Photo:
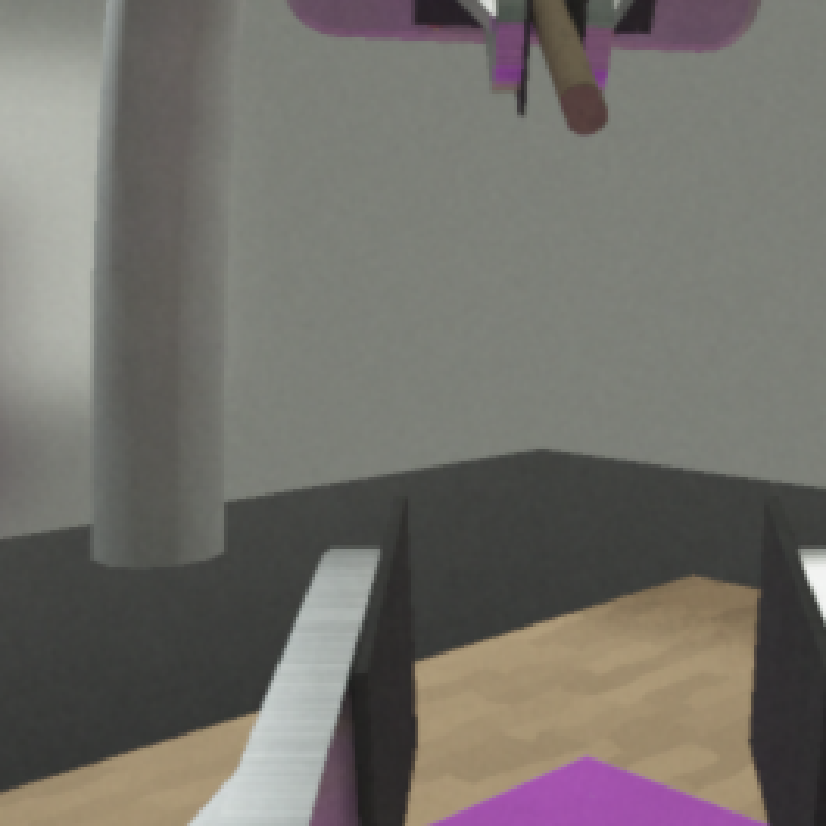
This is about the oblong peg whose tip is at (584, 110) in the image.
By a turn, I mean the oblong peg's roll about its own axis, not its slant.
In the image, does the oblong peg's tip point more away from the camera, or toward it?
toward

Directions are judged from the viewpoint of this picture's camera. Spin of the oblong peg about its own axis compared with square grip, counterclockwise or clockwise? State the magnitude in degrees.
counterclockwise, 22 deg

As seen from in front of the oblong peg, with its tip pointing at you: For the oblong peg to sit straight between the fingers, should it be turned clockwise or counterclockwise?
clockwise

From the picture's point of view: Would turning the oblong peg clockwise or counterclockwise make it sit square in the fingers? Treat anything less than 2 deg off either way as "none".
clockwise
